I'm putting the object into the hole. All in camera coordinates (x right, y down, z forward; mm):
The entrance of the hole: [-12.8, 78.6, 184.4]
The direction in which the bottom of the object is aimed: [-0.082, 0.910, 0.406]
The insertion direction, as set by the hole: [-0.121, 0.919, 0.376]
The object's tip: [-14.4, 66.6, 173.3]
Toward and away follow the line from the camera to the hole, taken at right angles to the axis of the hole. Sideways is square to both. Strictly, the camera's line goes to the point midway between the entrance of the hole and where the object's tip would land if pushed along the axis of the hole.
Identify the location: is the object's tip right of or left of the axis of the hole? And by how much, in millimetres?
Left, 3.4 mm

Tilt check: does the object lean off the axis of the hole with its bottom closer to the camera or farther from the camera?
Farther

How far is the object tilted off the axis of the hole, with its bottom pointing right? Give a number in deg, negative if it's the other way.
2

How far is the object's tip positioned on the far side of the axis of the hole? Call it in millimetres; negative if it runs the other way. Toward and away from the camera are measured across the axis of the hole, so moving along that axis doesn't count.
-5.8
